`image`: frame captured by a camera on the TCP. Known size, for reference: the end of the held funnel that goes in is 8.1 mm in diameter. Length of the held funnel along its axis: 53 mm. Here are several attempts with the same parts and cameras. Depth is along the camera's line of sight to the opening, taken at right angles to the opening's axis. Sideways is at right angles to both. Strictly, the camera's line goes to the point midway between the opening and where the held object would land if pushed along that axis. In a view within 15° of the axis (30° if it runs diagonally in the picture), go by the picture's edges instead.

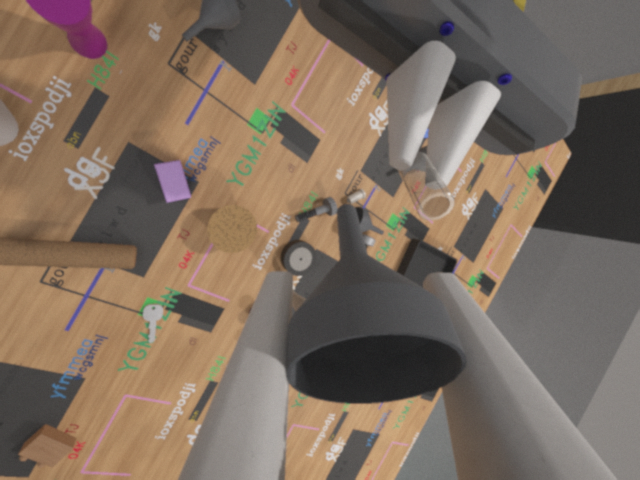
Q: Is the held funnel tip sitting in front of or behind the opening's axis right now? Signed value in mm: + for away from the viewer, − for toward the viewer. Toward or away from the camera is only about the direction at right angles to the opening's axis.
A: -16.4
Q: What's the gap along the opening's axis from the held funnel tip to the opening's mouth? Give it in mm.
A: 5.1 mm

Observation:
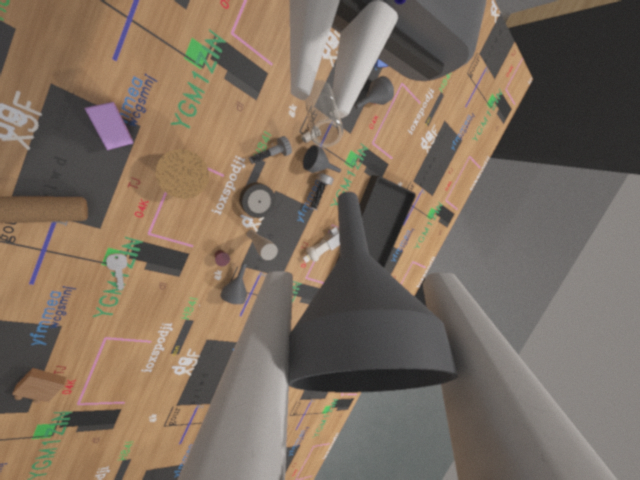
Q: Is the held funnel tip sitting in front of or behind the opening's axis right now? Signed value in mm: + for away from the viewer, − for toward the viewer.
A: 0.8
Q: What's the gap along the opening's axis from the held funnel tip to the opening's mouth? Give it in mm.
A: 34.0 mm

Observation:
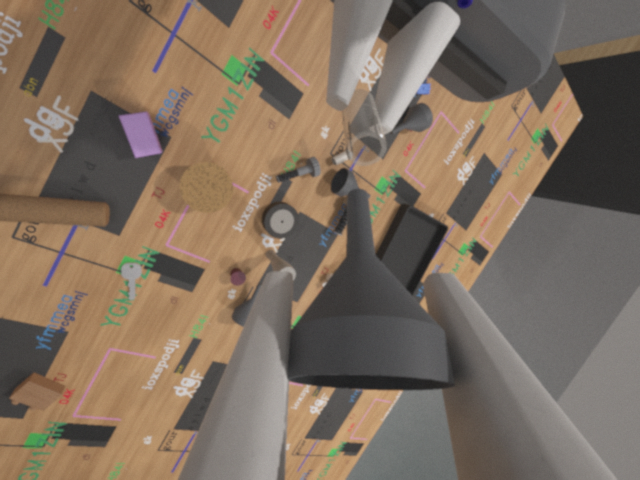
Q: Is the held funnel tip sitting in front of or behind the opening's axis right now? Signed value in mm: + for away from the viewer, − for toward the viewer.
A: 7.8
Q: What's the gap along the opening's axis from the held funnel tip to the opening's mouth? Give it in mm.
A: 11.7 mm

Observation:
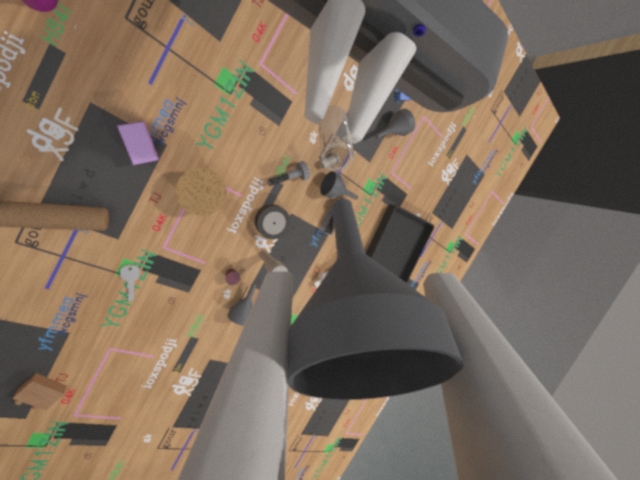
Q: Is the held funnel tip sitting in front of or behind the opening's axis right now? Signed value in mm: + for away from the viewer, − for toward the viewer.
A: 2.1
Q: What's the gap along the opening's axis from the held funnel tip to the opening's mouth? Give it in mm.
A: 24.7 mm

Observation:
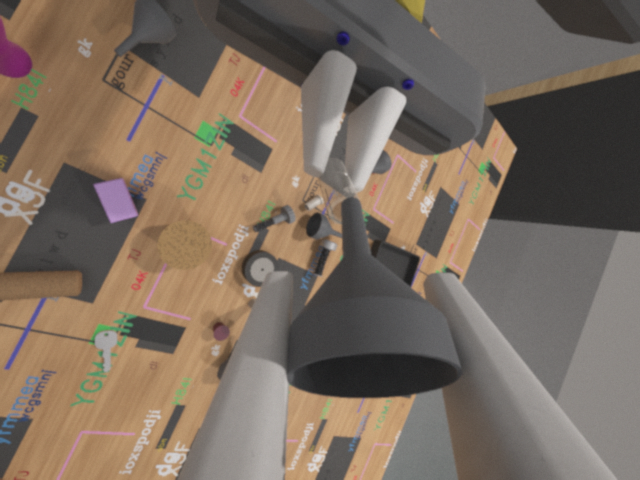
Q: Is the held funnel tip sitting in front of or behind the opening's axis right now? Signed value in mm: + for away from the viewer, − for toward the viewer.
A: -6.9
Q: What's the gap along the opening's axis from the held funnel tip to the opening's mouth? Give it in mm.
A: 6.2 mm

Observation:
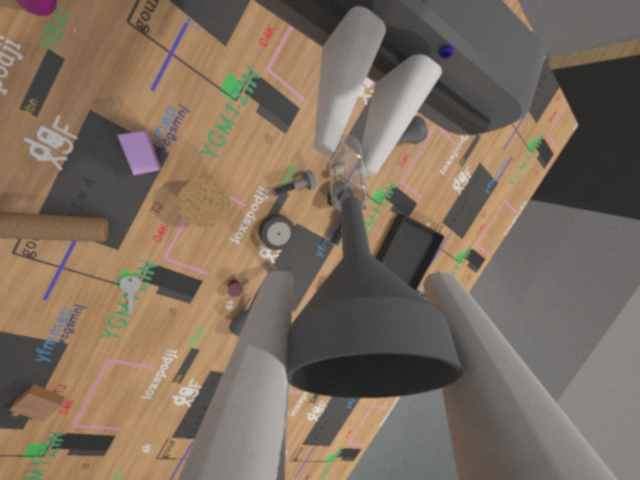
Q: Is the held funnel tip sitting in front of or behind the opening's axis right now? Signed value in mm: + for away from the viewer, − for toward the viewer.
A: 0.0
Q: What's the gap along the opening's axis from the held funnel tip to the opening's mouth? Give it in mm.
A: 2.6 mm
